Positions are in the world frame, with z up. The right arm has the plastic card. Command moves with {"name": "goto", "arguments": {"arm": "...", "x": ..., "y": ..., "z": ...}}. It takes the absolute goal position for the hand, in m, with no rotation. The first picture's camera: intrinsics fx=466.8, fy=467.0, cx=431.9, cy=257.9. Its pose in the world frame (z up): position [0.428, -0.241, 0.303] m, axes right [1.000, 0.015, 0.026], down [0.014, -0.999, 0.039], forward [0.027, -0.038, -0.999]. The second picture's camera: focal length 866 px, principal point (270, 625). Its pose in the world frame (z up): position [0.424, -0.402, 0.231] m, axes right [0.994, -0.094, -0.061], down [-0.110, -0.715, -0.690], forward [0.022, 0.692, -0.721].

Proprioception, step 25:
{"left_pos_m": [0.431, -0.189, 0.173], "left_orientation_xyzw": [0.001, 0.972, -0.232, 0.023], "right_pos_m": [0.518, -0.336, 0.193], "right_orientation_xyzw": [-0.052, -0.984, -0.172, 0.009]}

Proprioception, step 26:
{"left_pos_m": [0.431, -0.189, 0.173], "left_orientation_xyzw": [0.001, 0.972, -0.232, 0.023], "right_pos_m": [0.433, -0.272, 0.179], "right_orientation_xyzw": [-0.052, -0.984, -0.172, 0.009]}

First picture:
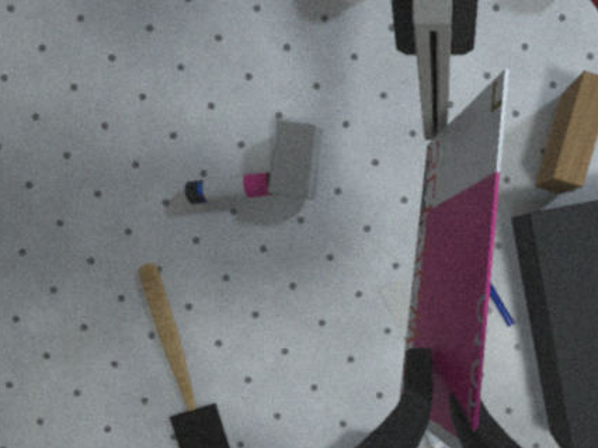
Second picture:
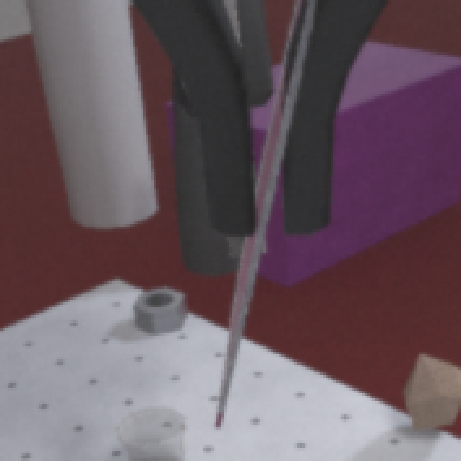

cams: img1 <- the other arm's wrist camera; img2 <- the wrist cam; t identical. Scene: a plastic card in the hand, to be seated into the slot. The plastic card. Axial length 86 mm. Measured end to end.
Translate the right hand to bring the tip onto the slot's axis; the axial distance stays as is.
{"name": "goto", "arguments": {"arm": "right", "x": 0.425, "y": -0.271, "z": 0.187}}
